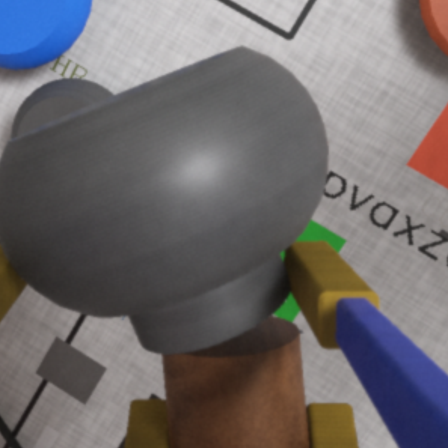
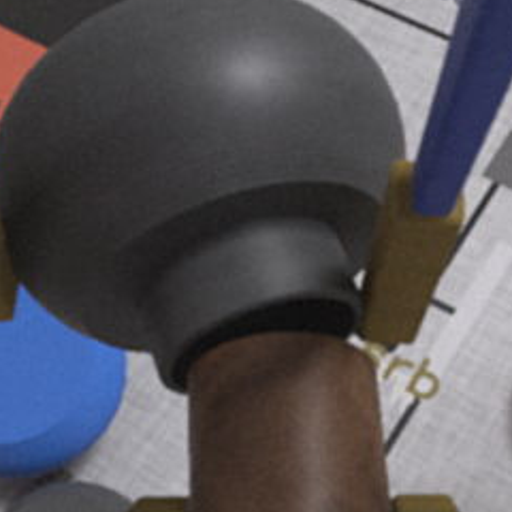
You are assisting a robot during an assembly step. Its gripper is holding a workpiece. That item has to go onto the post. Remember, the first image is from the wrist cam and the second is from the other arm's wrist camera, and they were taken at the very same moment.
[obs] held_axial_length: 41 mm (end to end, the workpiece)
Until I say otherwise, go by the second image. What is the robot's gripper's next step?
Swing the workpiece's back end 16° right and 6° away from the camera, pivoting on its leading end. Move the workpiece 2.1 mm right and 0.6 mm away from the camera. Then push it straight on.
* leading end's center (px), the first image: [214, 311]
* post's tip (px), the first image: [229, 333]
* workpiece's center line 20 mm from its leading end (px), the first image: [171, 206]
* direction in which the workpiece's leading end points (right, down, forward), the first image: [0.38, 0.92, 0.12]
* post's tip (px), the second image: [282, 378]
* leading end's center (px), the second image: [265, 348]
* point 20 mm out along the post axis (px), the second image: [275, 247]
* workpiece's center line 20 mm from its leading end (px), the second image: [216, 218]
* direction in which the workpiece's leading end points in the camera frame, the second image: [0.34, 0.89, -0.31]
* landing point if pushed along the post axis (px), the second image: [266, 377]
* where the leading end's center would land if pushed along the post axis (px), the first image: [217, 335]
